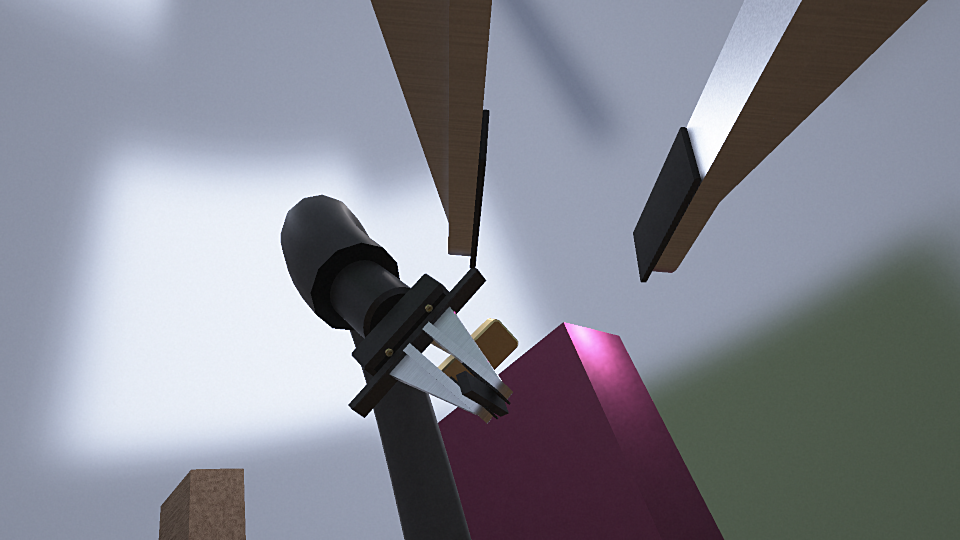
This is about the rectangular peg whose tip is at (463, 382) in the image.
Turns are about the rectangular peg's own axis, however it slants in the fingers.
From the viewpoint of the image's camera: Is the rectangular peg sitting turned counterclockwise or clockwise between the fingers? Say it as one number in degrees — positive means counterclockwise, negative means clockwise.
-29
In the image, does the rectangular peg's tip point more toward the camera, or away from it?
toward
